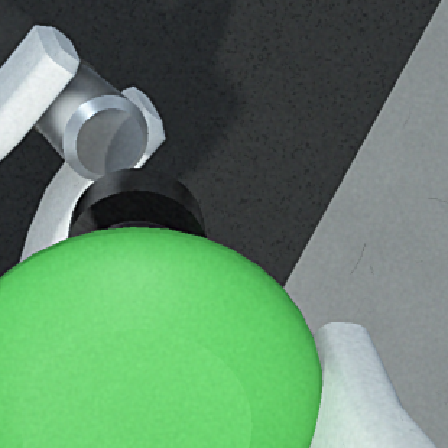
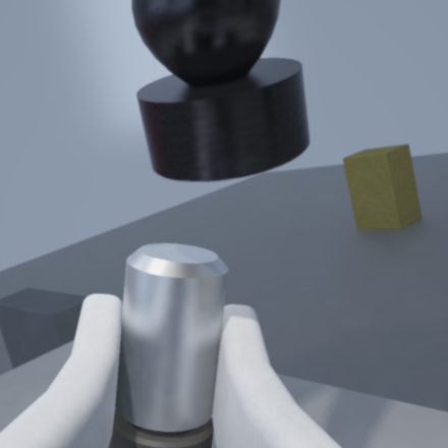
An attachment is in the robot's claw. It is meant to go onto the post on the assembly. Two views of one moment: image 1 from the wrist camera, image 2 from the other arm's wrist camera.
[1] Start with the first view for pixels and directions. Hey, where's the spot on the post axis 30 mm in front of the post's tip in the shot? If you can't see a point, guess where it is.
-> (176, 207)

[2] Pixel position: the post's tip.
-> (109, 142)

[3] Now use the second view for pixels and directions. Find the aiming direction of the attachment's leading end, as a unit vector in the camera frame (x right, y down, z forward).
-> [0.18, 0.89, 0.42]

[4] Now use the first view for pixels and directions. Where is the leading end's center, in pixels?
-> (137, 230)

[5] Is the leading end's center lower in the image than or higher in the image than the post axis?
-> lower

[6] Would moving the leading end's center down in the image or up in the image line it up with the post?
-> up

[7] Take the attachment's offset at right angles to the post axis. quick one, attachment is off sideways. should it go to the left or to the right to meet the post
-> to the right

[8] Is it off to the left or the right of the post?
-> left

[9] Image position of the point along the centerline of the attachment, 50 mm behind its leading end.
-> (136, 408)

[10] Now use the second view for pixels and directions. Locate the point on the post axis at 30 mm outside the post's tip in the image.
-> (198, 50)

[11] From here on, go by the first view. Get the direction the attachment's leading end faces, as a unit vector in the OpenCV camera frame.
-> [-0.03, -0.40, 0.92]

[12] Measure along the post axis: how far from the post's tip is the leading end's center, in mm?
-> 16 mm

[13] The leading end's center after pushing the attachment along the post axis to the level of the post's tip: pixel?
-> (104, 193)

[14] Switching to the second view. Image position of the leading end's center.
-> (230, 153)

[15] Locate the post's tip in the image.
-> (178, 252)

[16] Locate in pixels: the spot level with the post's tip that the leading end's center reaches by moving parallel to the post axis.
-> (217, 268)

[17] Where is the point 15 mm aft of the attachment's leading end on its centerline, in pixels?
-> (212, 41)

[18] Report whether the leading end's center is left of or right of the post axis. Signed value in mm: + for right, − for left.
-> 6

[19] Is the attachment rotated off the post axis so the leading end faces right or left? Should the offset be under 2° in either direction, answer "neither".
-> right

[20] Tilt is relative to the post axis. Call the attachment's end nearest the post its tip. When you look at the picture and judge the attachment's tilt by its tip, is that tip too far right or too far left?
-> The tip is too far right.

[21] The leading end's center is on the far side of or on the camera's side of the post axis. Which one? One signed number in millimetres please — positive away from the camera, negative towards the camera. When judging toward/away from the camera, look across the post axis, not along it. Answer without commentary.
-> -7

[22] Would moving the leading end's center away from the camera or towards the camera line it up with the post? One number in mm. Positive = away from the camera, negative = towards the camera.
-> 7
